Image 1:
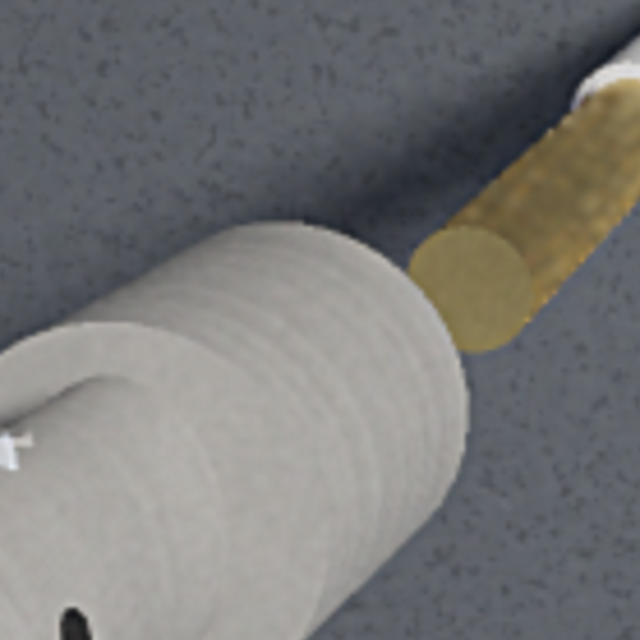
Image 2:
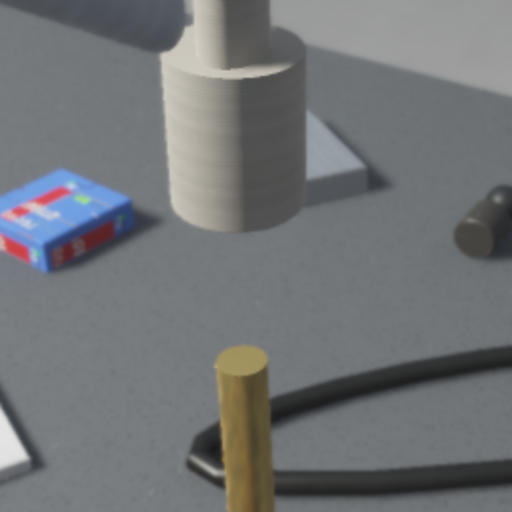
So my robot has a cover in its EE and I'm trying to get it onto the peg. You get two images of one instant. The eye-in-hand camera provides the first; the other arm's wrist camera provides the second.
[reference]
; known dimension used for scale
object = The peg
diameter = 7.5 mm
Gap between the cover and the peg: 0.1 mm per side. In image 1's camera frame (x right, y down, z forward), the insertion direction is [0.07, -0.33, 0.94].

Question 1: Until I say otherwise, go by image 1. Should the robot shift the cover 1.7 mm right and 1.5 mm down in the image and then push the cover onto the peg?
Yes. It's already straight, so go ahead.
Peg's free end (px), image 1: (469, 289)
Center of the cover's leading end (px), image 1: (294, 397)
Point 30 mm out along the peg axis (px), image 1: (320, 437)
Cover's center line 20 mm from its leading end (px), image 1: (142, 511)
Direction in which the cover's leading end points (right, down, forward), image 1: [0.10, -0.30, 0.95]
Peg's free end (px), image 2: (241, 360)
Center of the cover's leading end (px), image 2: (239, 199)
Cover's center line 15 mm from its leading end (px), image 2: (235, 96)
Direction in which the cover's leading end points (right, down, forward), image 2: [-0.05, 0.84, 0.55]
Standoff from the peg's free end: 28.1 mm
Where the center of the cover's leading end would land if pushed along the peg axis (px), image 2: (249, 368)
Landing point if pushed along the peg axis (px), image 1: (438, 264)
